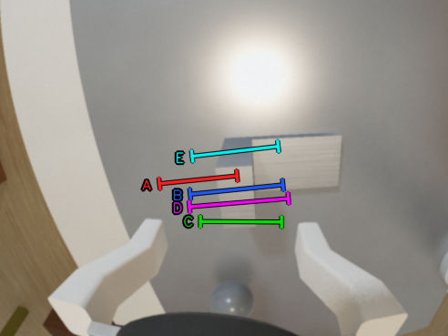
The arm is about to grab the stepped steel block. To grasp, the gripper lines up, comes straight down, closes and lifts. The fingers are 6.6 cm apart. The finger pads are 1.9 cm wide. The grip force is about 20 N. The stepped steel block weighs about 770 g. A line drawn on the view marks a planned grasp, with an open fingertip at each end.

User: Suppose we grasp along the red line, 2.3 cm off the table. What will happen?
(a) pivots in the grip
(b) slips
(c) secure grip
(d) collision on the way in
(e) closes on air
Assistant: d
